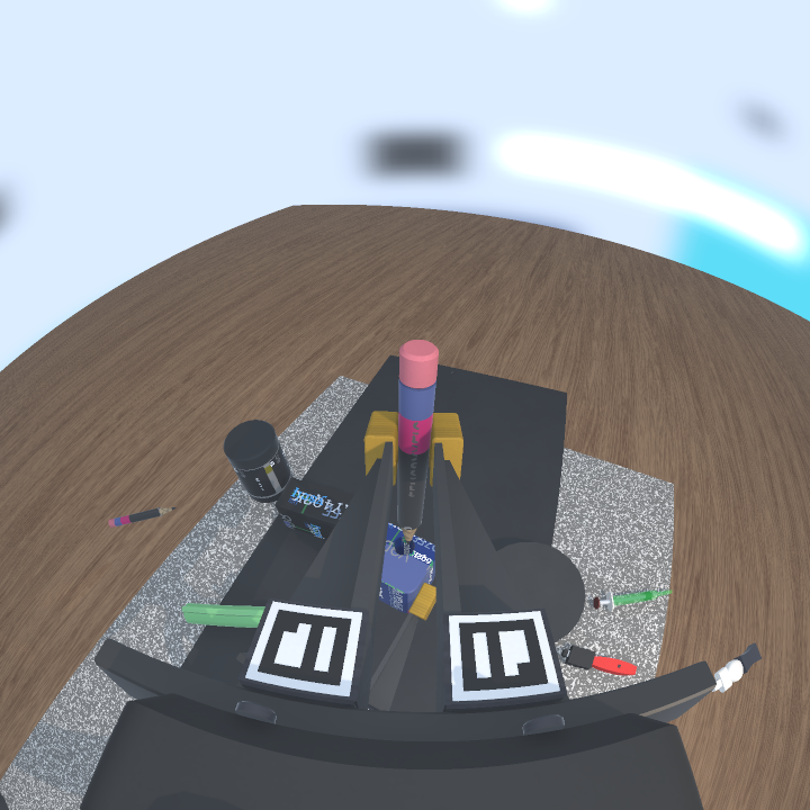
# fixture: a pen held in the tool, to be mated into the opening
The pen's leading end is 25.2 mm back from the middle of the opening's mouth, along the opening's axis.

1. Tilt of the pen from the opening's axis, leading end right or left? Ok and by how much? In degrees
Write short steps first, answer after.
Leading end at [408, 543]
50 mm back along its center line: [412, 480]
If it were straight, that would be at [408, 478]
The difference has a component of 3.5 px right
At about 2.71 px/mm, that's 3.5 / 2.71 = 1.3 mm
Its rear end leans asin(1.3 / 50) = 1° that way, so its leading end points left
So: 1° left

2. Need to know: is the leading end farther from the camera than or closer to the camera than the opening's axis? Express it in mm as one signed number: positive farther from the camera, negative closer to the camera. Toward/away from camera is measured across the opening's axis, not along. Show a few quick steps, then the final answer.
Leading end at [408, 543], opening at [404, 545]
Gap along the axis ≈ 25.2 mm
Pushed straight in, it lands at [407, 565]
Its miss has a component of 20.1 px closer to the camera
Scale that way ≈ 1.61 px/mm
Offset = 20.1 / 1.61 = 12.5 mm
So: -12.5

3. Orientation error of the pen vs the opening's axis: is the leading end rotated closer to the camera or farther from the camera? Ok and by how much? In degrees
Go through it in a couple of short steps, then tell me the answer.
If it were straight, the pen would be seen about 29° from end-on
It's seen about 28° from end-on
Its rear end leans 29 - 28 = 1° closer to the camera, so its leading end points farther from the camera
So: 1° farther
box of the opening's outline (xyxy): [393, 536, 414, 555]
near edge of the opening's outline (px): [404, 555]
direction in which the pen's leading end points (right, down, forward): [-0.02, 0.76, 0.65]
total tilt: 2°
